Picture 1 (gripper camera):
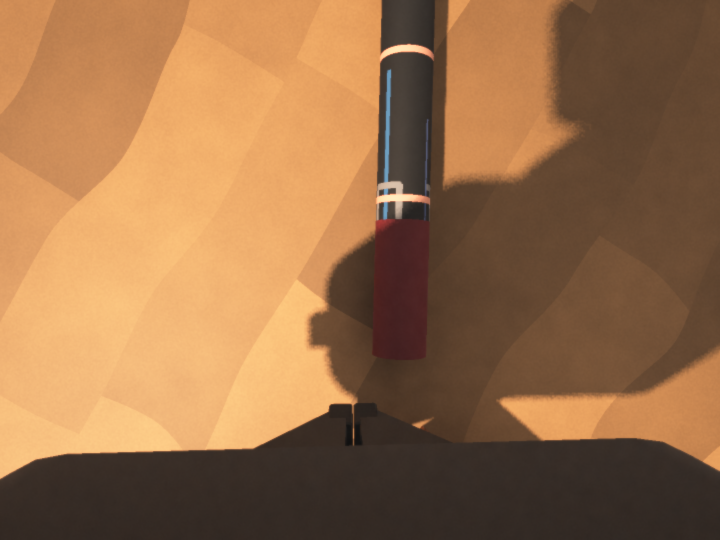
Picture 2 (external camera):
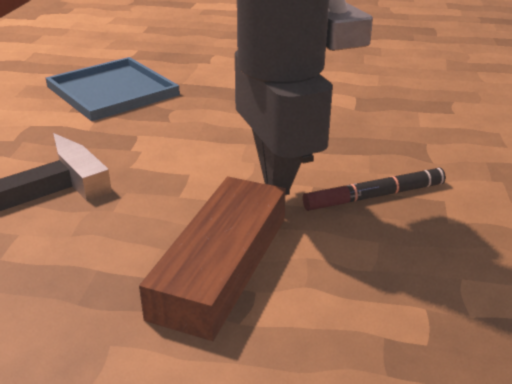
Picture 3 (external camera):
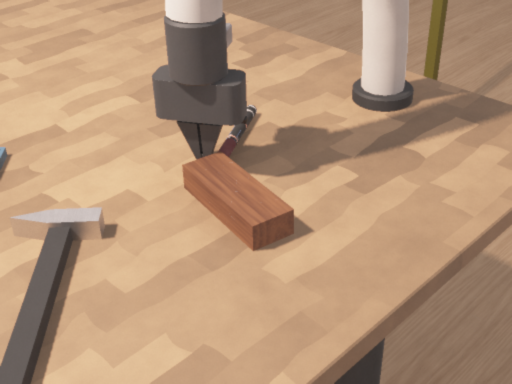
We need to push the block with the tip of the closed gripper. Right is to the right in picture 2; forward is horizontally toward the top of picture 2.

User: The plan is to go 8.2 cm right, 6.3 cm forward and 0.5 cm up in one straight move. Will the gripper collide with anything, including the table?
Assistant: No
